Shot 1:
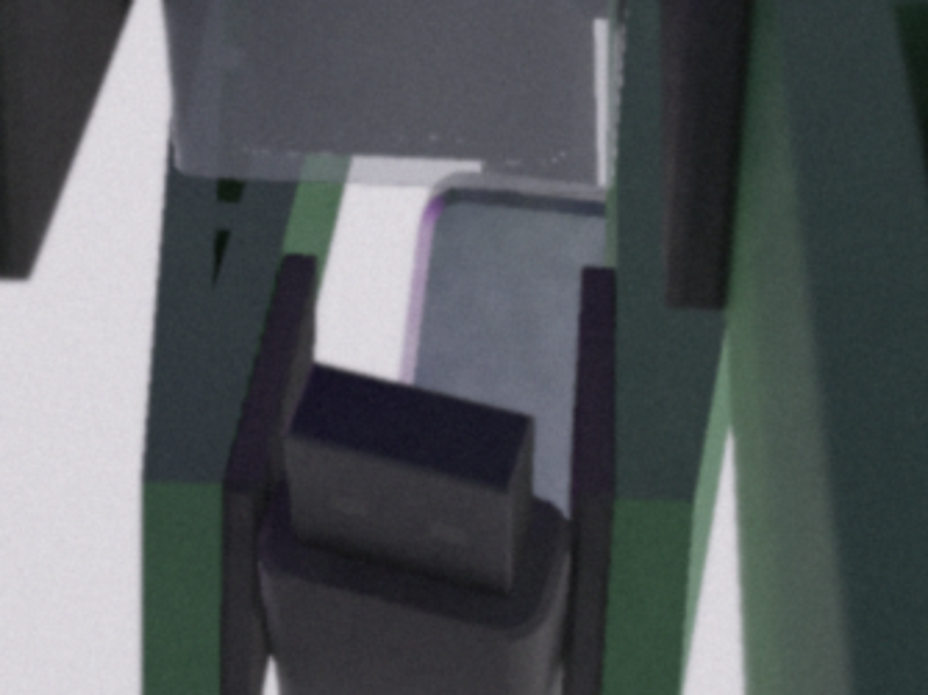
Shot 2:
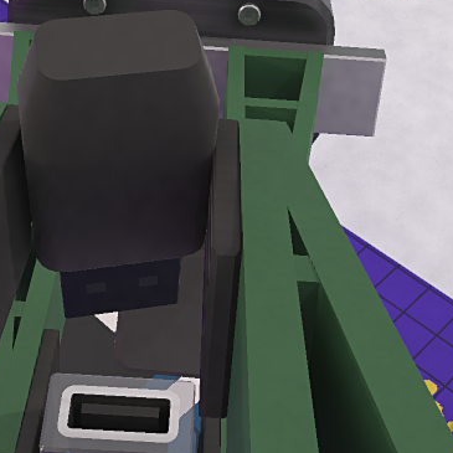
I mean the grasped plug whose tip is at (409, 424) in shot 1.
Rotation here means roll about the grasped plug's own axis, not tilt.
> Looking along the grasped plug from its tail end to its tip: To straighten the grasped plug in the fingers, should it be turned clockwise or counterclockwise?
Clockwise
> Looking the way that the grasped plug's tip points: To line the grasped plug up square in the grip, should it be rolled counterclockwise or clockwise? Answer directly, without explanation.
Clockwise
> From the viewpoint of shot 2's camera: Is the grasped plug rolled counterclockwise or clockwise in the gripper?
Counterclockwise
